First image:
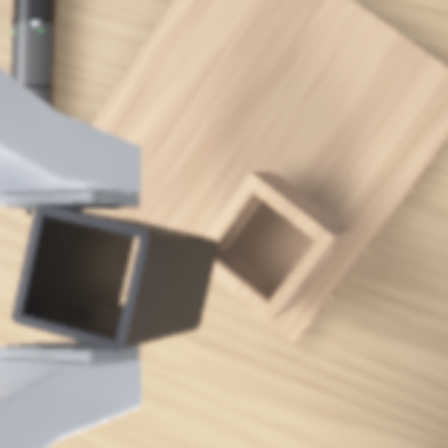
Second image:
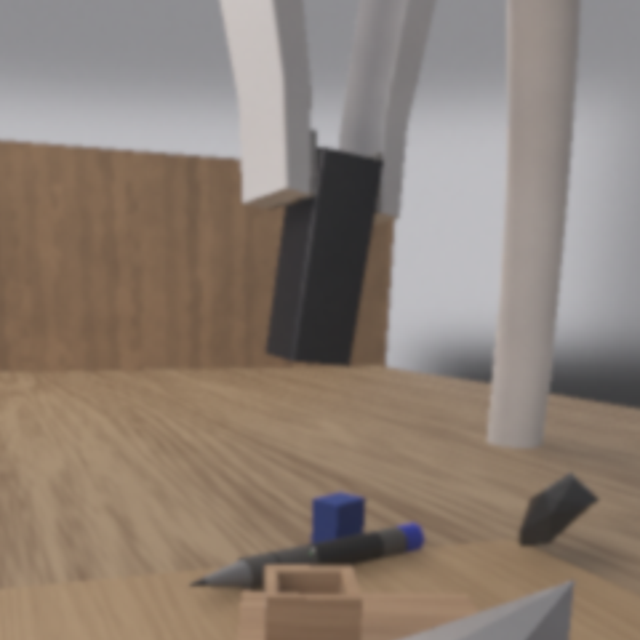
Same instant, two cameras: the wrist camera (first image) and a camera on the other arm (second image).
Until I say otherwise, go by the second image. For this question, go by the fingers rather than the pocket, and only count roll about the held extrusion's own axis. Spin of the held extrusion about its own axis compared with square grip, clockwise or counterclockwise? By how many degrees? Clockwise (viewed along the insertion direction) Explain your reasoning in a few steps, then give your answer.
Across its tip, its midline runs from [277, 357] to [335, 363]
Square in the fingers, that would run from [281, 358] to [330, 362]
So it's rolled about 14° clockwise
Answer: Clockwise, 14°
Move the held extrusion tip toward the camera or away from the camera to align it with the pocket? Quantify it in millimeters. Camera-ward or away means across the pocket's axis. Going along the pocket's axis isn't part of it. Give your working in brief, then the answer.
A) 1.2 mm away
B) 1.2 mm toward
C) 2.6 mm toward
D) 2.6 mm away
The second image: tip at [306, 360], pocket at [311, 581]
The first image: tip at [165, 275], pocket at [260, 247]
Let g be the gap along the axis, d the offset away from the second image's camera, and s the offset to the right in the second image
s ≈ -3.9 mm
In the second image it looks 66.6 mm out along the axis: 0.94 g + 0.35 d = 66.6
In the first image it looks -0.1 mm across the axis (down is positive): -0.84 d - 0.54 s = -0.1
Solving: g = 69.9 mm, d = 2.6 mm
Answer: C
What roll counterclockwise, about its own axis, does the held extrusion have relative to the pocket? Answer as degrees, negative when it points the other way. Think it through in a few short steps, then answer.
Across its tip, its midline runs from [277, 357] to [335, 363]
Matched to the pocket, that would run from [274, 355] to [339, 364]
So it's rolled about 24° counterclockwise
Answer: +24
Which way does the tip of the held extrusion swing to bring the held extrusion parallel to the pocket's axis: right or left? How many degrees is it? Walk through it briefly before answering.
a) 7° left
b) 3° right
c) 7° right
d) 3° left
Tip at [306, 360]
50 mm back along its center line: [333, 181]
If it were straight, that would be at [312, 180]
The difference has a component of 21.2 px right
At about 3.54 px/mm, that's 21.2 / 3.54 = 6.0 mm
Its rear end leans asin(6.0 / 50) = 7° that way, so its tip points left
Answer: c
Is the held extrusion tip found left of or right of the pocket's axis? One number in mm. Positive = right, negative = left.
-3.9
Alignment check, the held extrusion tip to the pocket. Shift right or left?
Right
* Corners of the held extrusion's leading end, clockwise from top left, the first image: [132, 219], [220, 240], [199, 332], [111, 309]
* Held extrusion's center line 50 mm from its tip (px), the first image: [91, 276]
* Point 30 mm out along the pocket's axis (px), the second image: [314, 491]
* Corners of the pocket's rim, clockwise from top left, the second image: [277, 569], [341, 570], [348, 593], [279, 592]
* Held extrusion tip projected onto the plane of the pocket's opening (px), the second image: [299, 578]
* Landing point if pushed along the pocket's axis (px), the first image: [245, 251]
